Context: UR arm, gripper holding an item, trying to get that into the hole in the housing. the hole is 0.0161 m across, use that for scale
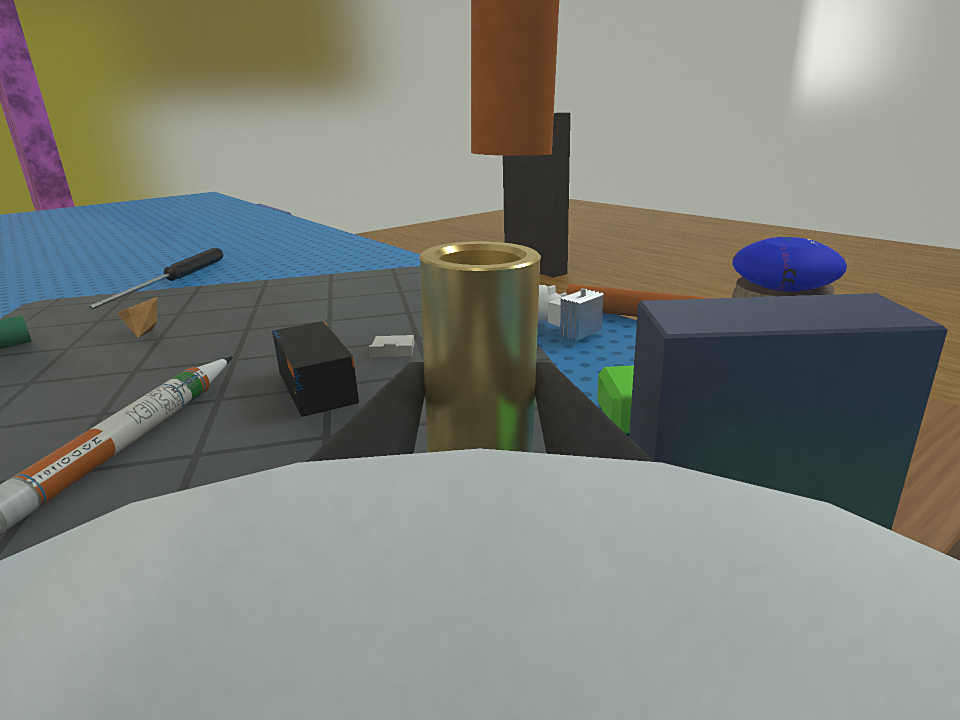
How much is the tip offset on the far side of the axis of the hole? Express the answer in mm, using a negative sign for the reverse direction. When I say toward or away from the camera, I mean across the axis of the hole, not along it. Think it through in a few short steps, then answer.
Tip at (511, 153), hole at (479, 253)
Gap along the axis ≈ 18.3 mm
Pushed straight in, it lands at (509, 247)
Its miss has a component of 5.8 px farther from the camera
Scale that way ≈ 1.12 px/mm
Offset = 5.8 / 1.12 = 5.2 mm
Answer: 5.2

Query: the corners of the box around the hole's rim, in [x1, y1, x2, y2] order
[438, 244, 521, 263]

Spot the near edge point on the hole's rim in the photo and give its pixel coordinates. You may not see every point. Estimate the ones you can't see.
(478, 263)

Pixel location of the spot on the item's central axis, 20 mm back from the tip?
(514, 35)

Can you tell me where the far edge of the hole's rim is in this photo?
(480, 244)
